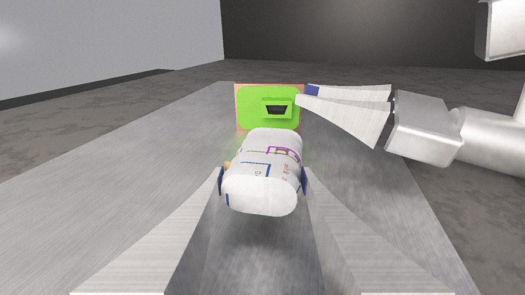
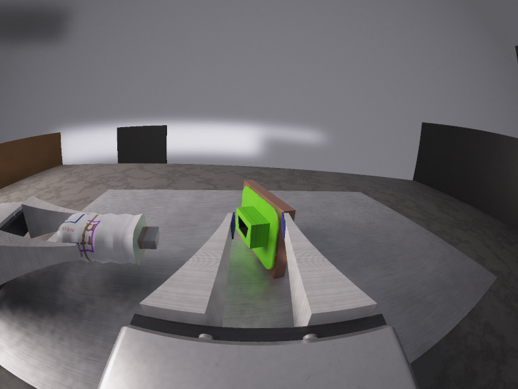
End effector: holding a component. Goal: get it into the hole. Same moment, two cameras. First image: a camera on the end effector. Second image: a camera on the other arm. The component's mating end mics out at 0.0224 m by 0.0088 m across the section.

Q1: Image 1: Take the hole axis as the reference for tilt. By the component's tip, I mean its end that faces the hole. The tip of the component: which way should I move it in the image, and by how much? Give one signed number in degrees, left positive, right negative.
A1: 6.4°
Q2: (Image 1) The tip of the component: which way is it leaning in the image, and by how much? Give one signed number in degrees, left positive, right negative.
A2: -6.4°
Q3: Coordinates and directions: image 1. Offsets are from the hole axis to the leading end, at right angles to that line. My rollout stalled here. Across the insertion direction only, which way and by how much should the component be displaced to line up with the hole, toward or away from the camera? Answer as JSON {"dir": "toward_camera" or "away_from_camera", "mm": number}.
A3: {"dir": "toward_camera", "mm": 3.0}
